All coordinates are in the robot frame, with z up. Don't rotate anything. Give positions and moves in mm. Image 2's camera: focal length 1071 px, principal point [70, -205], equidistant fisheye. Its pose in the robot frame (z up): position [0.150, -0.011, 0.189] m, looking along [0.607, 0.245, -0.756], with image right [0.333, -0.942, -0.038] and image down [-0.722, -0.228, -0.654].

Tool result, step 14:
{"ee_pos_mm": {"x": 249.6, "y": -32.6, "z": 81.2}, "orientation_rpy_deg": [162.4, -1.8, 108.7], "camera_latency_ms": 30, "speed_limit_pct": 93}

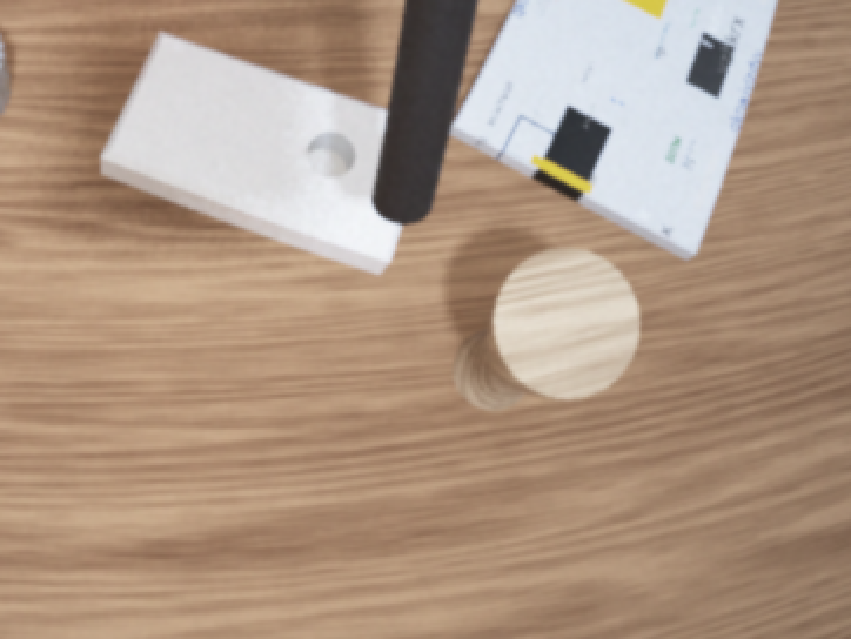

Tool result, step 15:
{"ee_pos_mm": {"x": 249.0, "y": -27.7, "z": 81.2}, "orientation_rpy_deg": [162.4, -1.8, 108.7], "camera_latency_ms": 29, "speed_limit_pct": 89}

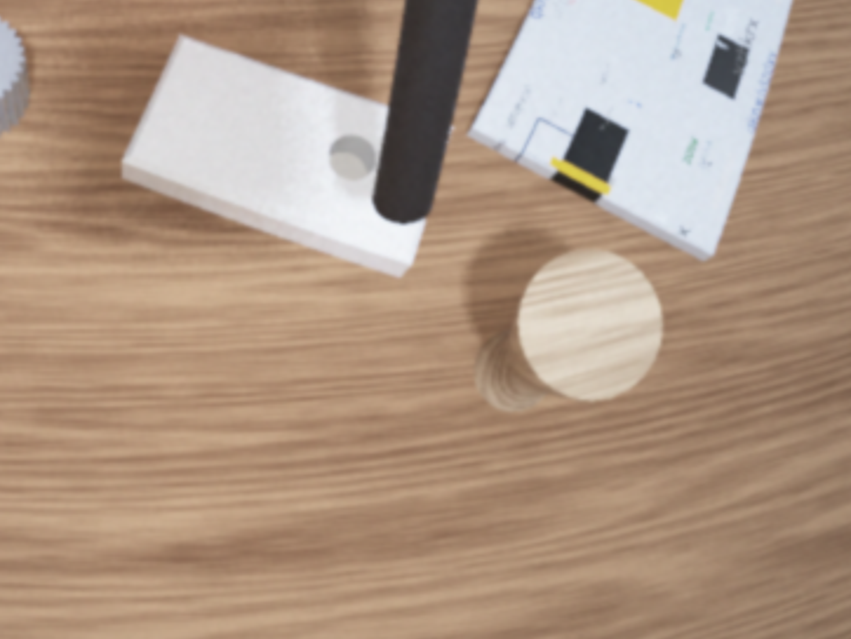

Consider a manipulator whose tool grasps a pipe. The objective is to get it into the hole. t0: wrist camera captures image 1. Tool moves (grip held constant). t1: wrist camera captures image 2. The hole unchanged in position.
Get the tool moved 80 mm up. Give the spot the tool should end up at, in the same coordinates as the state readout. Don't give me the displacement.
{"x": 249.0, "y": -27.7, "z": 161.2}
